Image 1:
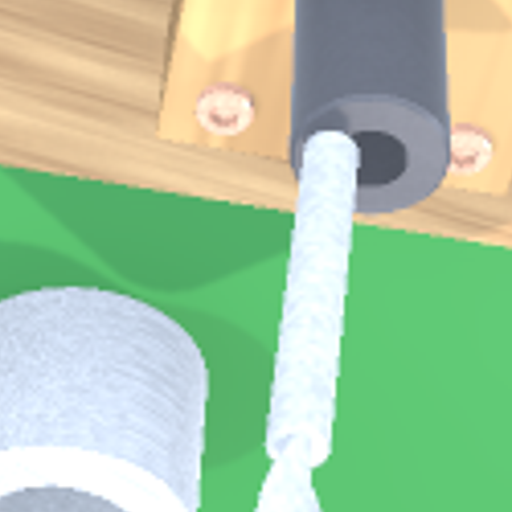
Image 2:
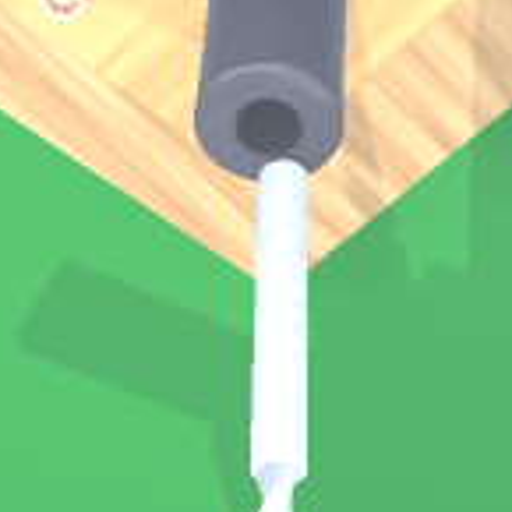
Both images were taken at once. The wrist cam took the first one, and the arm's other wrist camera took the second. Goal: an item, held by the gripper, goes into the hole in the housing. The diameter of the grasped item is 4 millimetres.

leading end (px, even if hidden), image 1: (331, 149)
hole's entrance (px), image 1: (370, 159)
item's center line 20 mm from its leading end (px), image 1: (310, 337)
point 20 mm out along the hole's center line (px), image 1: (371, 357)
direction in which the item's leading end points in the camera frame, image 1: [0.07, -0.63, 0.77]
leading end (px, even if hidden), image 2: (283, 175)
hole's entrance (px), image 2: (268, 127)
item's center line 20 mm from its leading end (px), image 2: (280, 362)
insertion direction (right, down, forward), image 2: [0.01, -0.68, 0.74]
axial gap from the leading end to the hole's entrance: 1.7 mm
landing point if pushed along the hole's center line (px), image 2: (284, 162)
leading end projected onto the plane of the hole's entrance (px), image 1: (332, 134)

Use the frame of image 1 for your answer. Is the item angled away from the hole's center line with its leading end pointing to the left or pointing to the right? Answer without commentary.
right

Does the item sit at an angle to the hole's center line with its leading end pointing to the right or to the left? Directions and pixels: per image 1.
right

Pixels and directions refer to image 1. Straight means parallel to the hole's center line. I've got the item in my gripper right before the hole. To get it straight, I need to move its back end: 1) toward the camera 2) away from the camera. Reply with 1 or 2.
2

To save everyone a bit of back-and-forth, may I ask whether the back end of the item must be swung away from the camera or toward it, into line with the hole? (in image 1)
Away

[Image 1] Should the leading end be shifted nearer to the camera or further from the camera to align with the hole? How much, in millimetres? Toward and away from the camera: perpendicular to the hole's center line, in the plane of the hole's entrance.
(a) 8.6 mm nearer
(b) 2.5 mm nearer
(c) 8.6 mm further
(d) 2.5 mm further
d

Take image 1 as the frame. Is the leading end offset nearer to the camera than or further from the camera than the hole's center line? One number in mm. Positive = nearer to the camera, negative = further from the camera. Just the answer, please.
2.5

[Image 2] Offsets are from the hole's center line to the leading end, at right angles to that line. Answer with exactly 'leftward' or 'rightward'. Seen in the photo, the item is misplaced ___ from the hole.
rightward

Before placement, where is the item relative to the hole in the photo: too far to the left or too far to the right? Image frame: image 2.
It's too far to the right.
